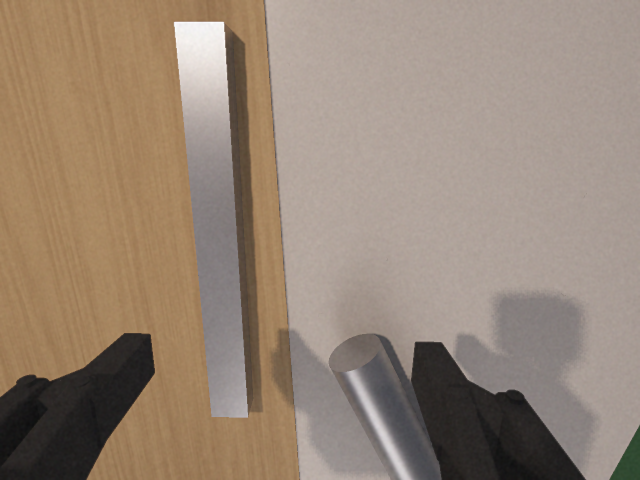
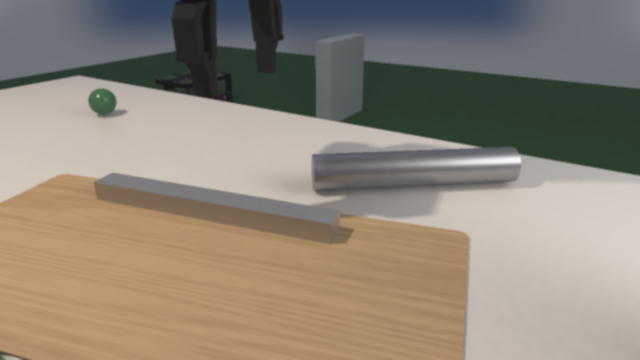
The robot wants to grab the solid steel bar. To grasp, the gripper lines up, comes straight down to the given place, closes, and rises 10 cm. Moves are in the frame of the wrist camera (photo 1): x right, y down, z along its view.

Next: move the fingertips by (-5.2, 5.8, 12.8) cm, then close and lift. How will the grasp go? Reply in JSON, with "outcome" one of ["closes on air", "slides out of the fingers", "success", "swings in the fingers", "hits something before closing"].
{"outcome": "swings in the fingers"}

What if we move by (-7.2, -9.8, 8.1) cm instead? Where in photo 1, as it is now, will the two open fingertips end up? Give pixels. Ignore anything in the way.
(88, 140) and (251, 144)

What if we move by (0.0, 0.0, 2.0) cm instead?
(174, 339) and (400, 346)

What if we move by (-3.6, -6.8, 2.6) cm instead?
(96, 178) and (314, 183)

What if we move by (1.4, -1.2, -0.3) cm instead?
(188, 322) and (455, 330)

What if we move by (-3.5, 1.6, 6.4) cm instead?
(139, 348) and (316, 353)

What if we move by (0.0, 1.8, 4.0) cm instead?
(189, 368) and (392, 374)

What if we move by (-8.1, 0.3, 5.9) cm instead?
(46, 325) and (227, 331)
